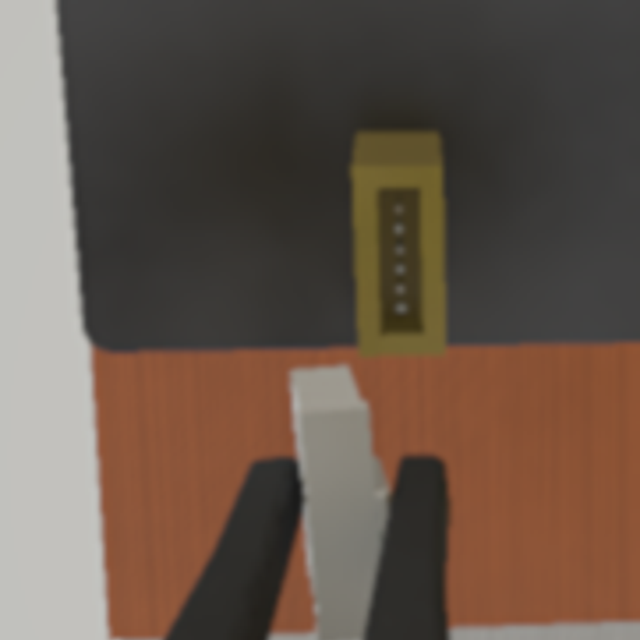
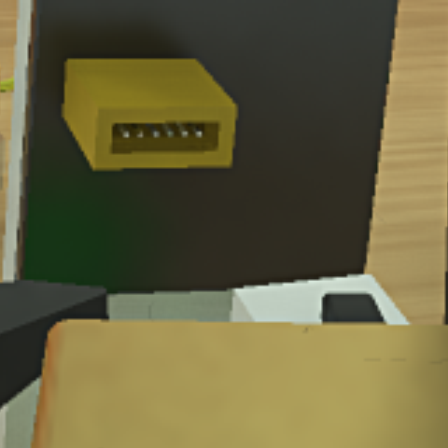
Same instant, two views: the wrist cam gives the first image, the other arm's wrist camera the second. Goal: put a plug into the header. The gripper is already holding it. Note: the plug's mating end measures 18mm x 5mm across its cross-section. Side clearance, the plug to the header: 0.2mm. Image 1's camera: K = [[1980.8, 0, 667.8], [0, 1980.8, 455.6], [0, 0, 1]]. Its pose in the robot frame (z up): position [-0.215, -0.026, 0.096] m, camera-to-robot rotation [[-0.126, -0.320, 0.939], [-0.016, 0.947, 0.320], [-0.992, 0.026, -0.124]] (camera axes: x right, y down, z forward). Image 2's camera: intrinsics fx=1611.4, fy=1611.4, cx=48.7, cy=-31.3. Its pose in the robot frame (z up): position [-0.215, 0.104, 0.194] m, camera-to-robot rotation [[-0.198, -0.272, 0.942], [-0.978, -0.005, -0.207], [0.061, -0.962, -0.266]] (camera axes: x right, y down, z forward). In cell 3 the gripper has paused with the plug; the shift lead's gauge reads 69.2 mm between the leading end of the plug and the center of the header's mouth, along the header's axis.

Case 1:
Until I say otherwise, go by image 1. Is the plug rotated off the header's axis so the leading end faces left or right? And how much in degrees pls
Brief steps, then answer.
Leading end at (327,465)
10 mm back along its center line: (335,496)
If it were straight, that would be at (323,503)
The difference has a component of 12.5 px right
At about 11.94 px/mm, that's 12.5 / 11.94 = 1.0 mm
Its tail end leans asin(1.0 / 10) = 6° that way, so its leading end points left
Answer: 6° left
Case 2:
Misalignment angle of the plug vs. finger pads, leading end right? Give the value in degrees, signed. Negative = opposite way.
-14
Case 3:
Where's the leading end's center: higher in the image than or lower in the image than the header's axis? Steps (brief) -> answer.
Leading end at (327,465), header at (400,262)
Gap along the axis ≈ 69.2 mm
Pushed straight in, it lands at (347,282)
Its miss has a component of 18.4 px down in the image
Scale that way ≈ 7.99 px/mm
Offset = 18.4 / 7.99 = 2.3 mm
Answer: lower
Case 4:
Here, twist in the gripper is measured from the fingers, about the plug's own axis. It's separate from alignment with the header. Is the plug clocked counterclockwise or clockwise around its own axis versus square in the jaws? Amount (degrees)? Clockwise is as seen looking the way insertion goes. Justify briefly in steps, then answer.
Across its leading end, its midline runs from (299,468) to (355,462)
Square in the fingers, that would run from (299,467) to (355,462)
So it's rolled about 1° counterclockwise
Answer: 1° counterclockwise
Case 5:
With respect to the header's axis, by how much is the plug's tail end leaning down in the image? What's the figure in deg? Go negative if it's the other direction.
-3
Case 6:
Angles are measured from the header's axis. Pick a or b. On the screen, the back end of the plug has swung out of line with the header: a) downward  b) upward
b
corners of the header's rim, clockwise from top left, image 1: (375,188), (420,187), (423,334), (380,335)
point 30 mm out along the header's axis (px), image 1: (399,325)
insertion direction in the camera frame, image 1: [-0.13, -0.32, 0.94]
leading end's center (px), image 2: (299,297)
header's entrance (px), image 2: (165,137)
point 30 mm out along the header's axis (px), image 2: (219,212)
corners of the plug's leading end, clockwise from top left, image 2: (233,287), (369,272), (364,306), (229,322)
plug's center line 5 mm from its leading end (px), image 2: (315,320)
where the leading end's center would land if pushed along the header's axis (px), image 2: (154,101)
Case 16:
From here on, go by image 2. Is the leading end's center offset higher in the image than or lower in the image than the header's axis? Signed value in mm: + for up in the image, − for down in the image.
6.6
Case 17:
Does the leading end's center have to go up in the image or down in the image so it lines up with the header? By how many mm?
6.6 mm down
